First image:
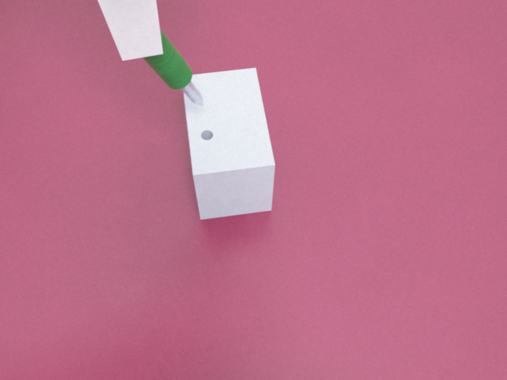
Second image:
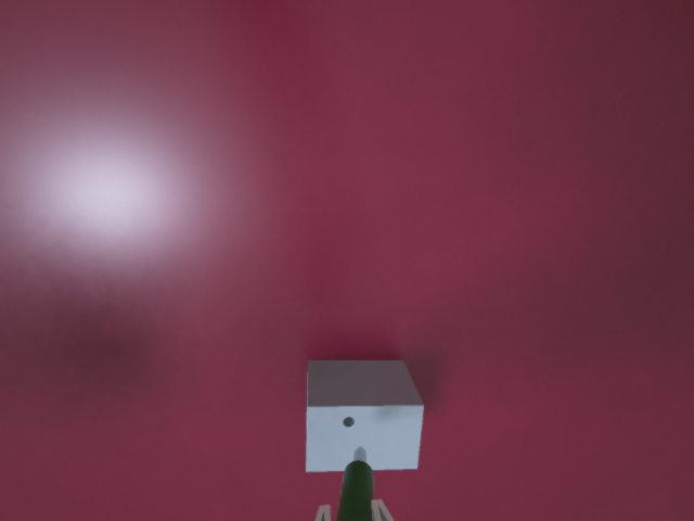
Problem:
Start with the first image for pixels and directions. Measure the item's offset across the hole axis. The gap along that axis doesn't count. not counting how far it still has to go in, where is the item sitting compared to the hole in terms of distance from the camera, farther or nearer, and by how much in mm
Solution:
farther, 4.1 mm
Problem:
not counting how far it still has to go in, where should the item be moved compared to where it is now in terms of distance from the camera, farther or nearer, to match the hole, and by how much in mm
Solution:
nearer, 4.1 mm
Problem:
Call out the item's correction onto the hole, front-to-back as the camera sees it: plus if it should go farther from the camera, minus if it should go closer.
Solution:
-4.1 mm
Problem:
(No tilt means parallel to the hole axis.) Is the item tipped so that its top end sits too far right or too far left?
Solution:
left
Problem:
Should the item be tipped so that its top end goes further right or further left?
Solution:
right
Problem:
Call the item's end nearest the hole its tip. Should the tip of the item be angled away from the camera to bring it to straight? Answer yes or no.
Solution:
no
